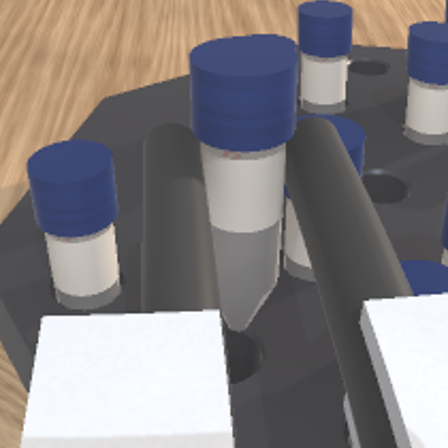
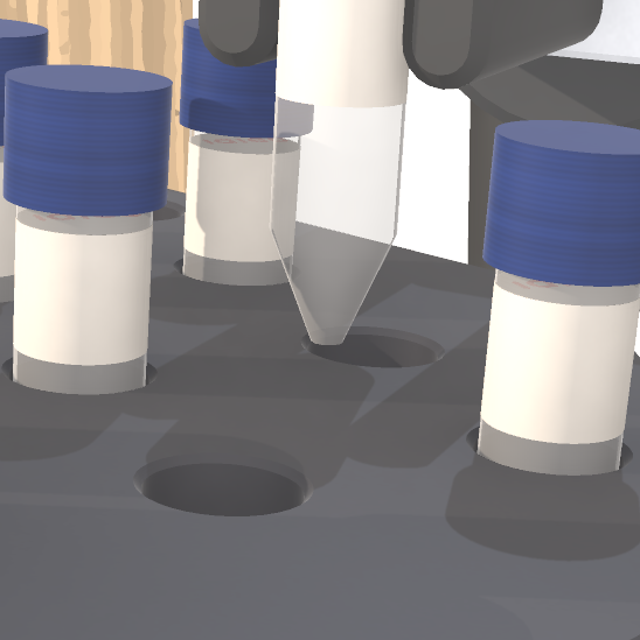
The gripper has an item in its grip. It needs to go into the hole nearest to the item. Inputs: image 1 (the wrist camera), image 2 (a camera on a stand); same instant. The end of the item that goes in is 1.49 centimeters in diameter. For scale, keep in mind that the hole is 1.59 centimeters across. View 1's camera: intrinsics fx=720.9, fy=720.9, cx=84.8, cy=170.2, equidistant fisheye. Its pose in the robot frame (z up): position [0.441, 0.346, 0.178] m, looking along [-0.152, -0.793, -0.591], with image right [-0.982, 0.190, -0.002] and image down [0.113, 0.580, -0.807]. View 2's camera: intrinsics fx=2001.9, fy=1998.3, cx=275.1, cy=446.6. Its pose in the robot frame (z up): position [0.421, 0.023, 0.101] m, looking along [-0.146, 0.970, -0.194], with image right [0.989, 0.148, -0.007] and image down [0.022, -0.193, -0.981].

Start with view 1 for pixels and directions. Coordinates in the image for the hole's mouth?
(222, 353)
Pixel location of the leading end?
(237, 325)
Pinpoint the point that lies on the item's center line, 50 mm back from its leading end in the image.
(243, 104)
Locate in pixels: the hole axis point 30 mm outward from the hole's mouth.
(222, 232)
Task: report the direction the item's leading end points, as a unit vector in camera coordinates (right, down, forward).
[0.10, 0.86, 0.50]
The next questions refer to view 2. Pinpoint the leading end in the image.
(326, 341)
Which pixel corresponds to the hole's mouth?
(372, 346)
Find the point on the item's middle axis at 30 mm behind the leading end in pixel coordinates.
(341, 87)
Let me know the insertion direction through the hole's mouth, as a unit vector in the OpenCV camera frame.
[-0.06, 0.94, 0.33]
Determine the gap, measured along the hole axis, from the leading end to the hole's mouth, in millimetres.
1.6 mm
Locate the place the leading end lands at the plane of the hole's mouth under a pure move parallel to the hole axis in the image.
(325, 353)
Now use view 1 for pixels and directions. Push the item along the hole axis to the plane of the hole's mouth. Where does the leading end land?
(237, 330)
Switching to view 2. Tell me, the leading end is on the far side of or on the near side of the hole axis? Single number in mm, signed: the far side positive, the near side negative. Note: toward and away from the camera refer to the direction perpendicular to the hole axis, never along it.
-4.7
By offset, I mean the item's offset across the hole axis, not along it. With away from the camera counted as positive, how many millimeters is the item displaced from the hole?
-4.7 mm
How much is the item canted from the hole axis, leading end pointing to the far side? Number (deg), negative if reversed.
-1
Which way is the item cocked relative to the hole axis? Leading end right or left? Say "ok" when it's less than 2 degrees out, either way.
ok
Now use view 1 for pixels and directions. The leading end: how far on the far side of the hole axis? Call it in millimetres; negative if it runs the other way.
6.7
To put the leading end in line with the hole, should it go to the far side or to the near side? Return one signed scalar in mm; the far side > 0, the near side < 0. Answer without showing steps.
-6.7
